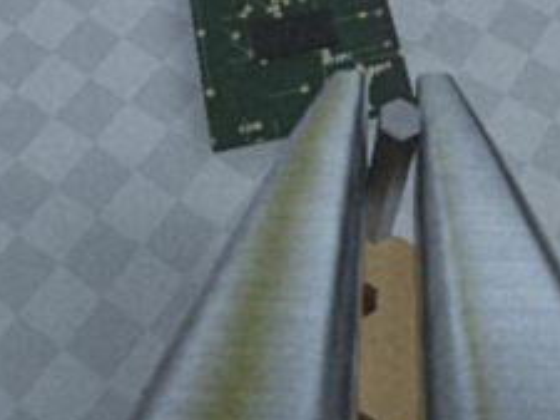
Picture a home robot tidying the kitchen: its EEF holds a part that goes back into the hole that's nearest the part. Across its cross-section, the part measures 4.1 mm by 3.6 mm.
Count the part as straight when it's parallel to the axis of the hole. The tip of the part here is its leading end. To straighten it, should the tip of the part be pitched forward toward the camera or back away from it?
The tip should be pitched forward toward the camera.
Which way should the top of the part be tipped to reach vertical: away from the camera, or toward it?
away
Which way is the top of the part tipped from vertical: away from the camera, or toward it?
toward
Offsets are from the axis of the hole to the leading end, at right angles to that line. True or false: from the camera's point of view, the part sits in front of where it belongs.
False
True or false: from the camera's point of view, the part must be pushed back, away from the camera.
False
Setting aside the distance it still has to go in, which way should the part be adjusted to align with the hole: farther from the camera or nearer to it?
Nearer
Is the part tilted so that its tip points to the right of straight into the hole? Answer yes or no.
no
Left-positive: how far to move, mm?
2.0 mm
